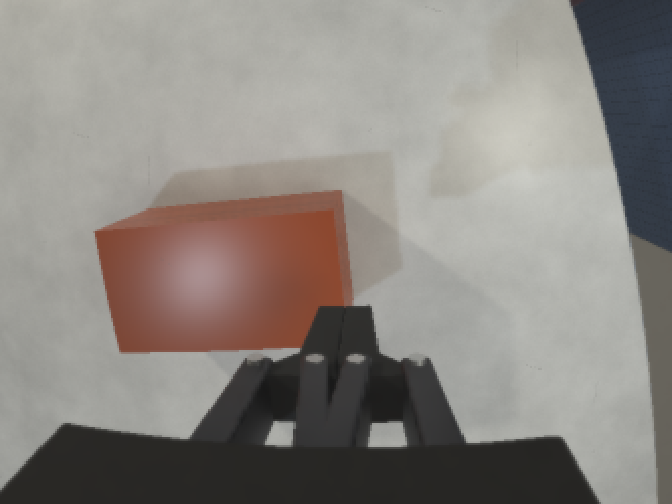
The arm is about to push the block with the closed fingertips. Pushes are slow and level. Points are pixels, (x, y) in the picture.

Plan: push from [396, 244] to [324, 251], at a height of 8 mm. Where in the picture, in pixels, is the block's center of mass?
[233, 269]

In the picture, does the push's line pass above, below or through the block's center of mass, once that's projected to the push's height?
Through it

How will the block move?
It slides along with almost no turn.
